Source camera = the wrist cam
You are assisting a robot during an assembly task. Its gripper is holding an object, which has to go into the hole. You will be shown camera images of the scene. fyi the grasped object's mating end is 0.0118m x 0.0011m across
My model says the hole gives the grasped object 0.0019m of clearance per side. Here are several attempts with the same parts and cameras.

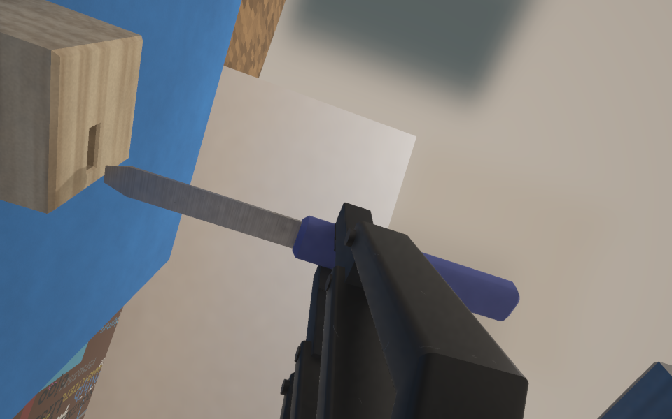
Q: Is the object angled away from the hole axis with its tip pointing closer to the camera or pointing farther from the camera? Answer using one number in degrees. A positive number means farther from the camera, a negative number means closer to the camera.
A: 0.0

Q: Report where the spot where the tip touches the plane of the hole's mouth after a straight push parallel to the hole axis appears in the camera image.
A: (91, 169)

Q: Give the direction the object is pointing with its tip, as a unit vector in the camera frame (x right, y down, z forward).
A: [-0.94, -0.31, -0.13]

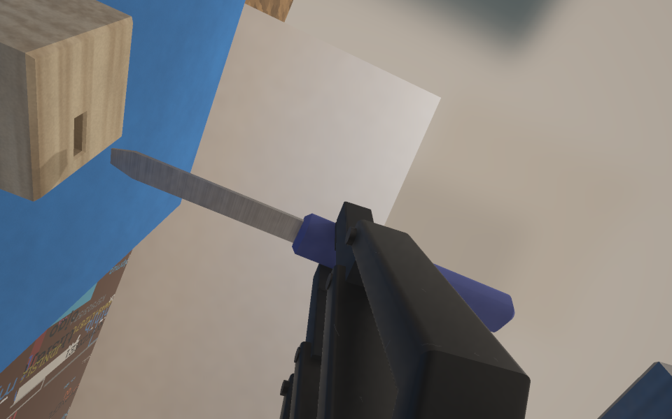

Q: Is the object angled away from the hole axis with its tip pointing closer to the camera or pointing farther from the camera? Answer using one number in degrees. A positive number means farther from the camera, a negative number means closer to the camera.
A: 0.0

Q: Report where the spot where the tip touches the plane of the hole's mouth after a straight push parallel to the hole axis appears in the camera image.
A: (79, 143)

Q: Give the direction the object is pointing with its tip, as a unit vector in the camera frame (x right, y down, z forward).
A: [-0.91, -0.38, -0.14]
